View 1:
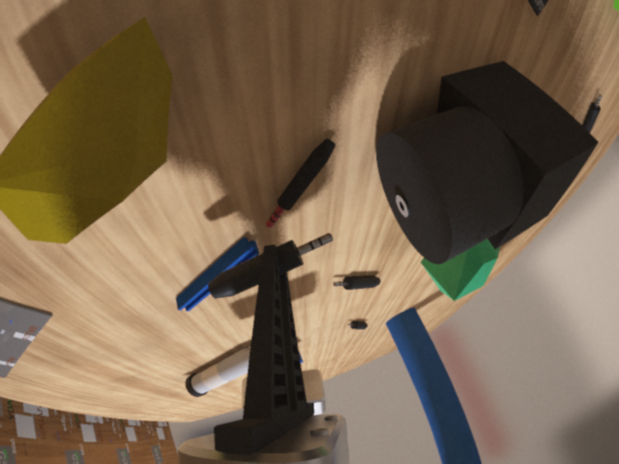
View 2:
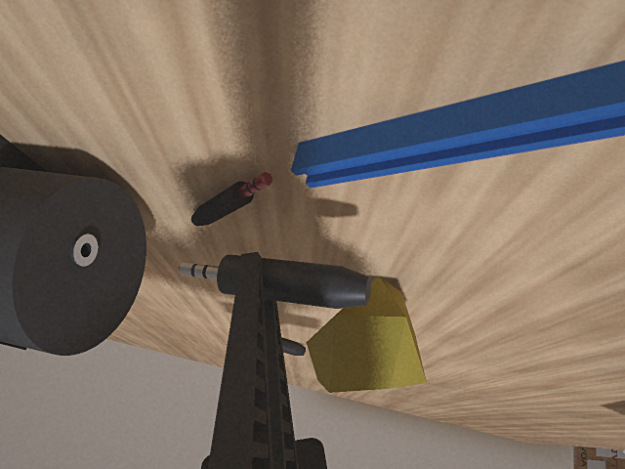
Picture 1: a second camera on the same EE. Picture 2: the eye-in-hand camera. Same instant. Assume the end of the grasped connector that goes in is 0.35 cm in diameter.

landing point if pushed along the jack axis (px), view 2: (88, 253)
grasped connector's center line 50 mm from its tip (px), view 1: (215, 289)
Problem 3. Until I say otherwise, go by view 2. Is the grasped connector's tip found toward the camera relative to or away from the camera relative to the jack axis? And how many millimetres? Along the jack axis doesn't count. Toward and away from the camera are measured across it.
away, 1.4 mm
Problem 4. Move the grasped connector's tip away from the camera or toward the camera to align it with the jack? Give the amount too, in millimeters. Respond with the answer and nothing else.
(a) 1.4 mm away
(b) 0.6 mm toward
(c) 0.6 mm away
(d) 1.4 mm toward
d
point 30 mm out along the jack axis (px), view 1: (332, 237)
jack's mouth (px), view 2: (86, 250)
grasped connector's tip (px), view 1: (331, 236)
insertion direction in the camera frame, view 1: [0.91, -0.41, 0.03]
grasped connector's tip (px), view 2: (181, 268)
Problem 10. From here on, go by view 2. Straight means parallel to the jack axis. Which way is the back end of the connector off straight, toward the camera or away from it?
Toward the camera, by 4°.
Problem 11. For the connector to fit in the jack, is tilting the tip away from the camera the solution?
No
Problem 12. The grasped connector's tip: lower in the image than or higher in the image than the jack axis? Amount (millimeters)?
lower, 0.7 mm
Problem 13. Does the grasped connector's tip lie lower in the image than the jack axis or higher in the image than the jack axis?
lower
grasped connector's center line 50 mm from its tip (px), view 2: (362, 290)
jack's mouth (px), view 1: (401, 206)
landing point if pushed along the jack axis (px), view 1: (402, 204)
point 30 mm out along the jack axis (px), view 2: (178, 265)
